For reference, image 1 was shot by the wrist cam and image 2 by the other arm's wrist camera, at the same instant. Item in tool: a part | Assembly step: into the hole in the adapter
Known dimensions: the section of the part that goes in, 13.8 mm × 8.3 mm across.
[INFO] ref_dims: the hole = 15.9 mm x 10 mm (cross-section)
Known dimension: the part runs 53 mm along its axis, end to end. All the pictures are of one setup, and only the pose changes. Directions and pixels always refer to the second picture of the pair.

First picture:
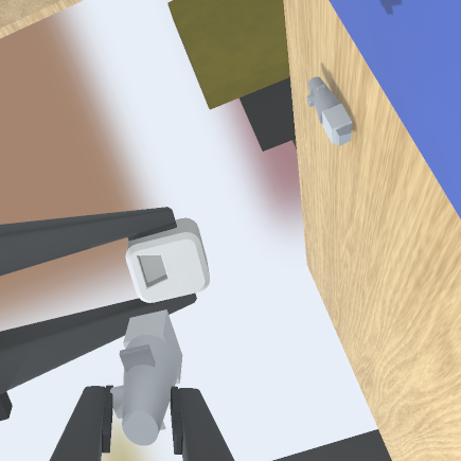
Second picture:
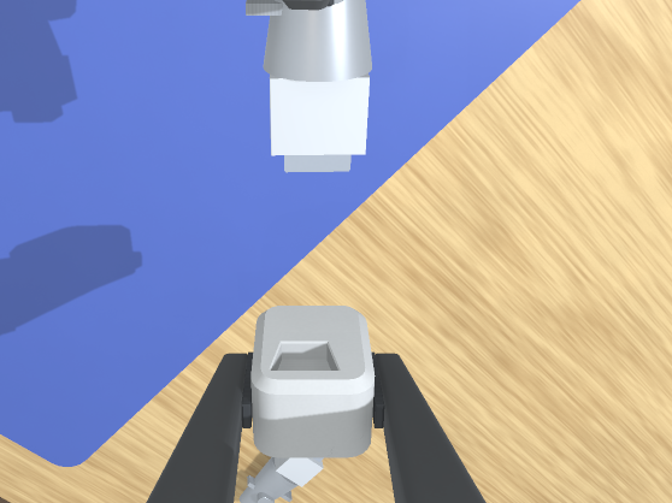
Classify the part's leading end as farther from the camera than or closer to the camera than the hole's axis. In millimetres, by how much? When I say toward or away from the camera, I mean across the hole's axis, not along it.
farther, 2.3 mm
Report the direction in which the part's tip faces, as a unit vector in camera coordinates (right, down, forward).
[0.00, 0.88, 0.48]

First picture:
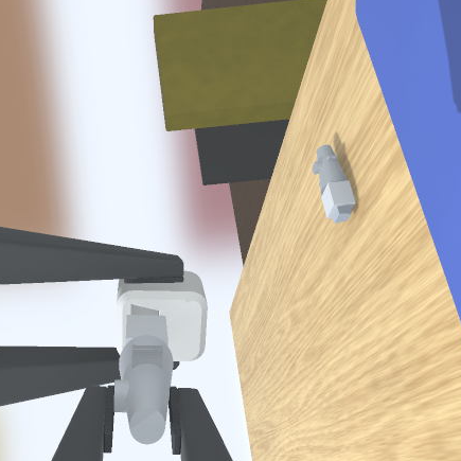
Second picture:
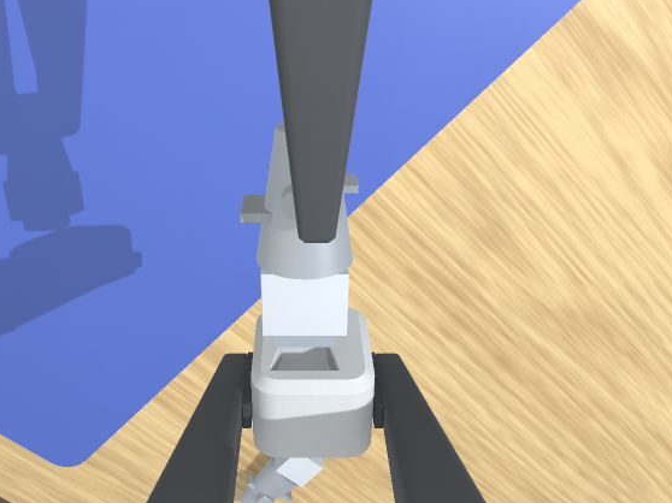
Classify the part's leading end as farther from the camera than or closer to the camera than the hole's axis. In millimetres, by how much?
0.0 mm
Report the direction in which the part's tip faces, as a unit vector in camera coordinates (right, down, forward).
[0.00, 0.91, 0.41]

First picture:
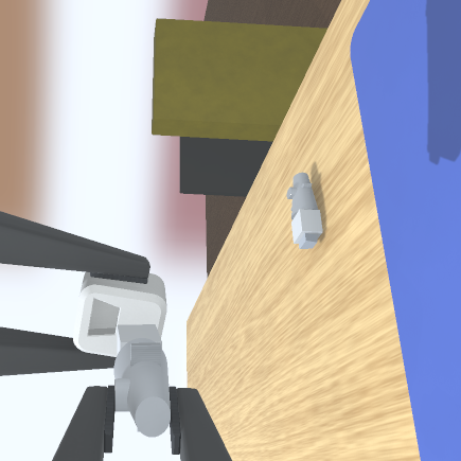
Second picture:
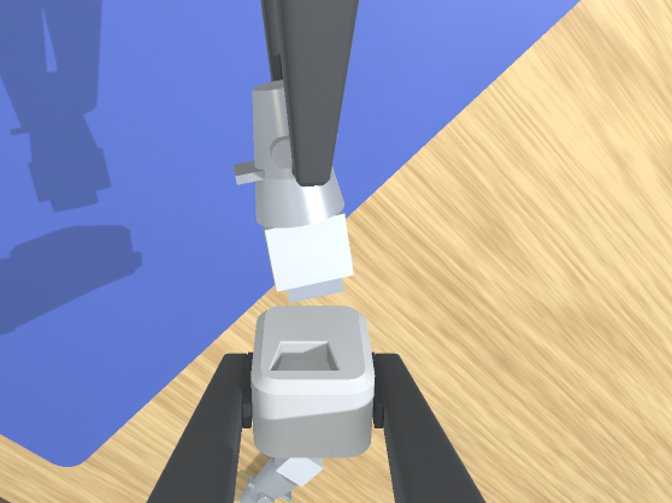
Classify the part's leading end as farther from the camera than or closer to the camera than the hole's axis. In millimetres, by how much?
farther, 12.2 mm
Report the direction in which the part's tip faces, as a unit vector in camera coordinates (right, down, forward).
[0.16, 0.93, 0.33]
